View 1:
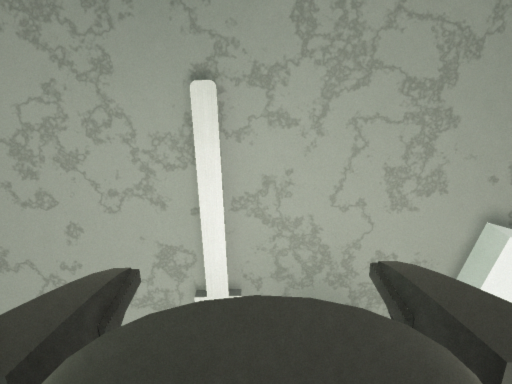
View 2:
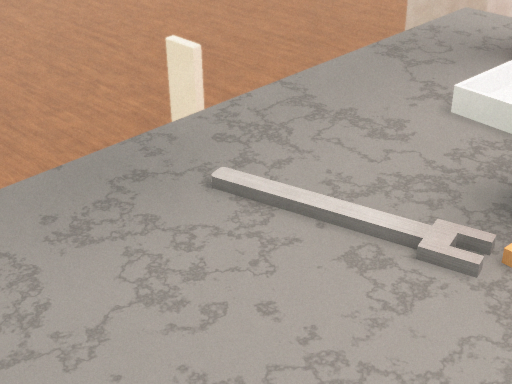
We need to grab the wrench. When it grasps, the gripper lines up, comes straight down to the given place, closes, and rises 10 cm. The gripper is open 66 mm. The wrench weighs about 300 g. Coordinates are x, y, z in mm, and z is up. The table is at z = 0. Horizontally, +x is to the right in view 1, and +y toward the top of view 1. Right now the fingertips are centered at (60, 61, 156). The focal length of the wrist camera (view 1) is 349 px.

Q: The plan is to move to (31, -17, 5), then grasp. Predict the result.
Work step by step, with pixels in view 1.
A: Open fingertips: (170, 255) and (256, 253)
Their height above the table: 5 mm
Way in: clear.
The fingers overlap it by 5 mm from their tips.
Width at the pads: 16 mm
Once gripped, the pads press on it head-on.
Weight: about 300 g
Center of mass: (214, 233), 18 mm horizontally from the middle of where it's gripped
The pads can hold that.
Answer: It's held firmly, and lifts cleanly.

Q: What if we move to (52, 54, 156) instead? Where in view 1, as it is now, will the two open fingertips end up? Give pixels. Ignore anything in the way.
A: (115, 294) and (339, 288)

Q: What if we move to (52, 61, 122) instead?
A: (144, 226) and (318, 222)

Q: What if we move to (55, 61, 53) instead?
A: (184, 174) and (300, 172)

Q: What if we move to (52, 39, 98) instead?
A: (164, 247) and (306, 244)

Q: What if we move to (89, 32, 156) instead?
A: (240, 351) and (448, 346)

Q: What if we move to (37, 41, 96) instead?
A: (132, 243) and (273, 239)
